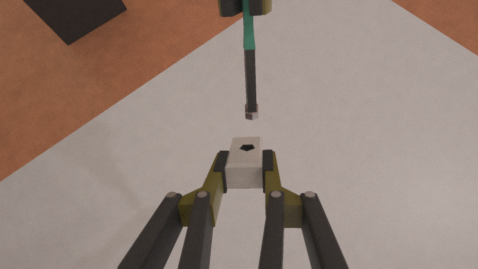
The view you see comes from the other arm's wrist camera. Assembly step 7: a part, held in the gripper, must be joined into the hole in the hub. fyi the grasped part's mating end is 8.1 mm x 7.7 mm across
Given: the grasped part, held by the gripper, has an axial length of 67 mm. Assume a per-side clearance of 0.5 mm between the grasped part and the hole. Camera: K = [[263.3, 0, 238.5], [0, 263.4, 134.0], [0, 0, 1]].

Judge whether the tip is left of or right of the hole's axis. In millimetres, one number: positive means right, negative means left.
+3.9
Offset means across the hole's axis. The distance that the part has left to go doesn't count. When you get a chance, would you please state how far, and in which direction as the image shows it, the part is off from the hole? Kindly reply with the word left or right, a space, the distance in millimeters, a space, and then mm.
right 3.9 mm
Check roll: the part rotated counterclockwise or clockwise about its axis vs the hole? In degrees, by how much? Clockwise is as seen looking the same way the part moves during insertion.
Unclear from this view: probably between 7° clockwise and 28° counterclockwise. A closer look or another angle would help.
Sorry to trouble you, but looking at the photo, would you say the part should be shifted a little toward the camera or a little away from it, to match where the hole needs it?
toward
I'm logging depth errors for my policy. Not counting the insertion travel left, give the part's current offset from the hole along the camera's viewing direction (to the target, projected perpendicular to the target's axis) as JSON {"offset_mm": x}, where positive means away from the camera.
{"offset_mm": 3.7}
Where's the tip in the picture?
[251, 117]
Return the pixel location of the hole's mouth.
[247, 147]
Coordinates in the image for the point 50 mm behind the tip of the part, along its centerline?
[248, 30]
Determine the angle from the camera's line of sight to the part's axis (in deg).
69°
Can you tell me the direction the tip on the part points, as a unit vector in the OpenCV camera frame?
[0.06, 0.91, 0.42]
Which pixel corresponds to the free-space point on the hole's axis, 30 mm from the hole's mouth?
[244, 101]
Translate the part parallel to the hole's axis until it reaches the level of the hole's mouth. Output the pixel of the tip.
[253, 144]
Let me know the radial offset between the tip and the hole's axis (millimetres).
5.4 mm
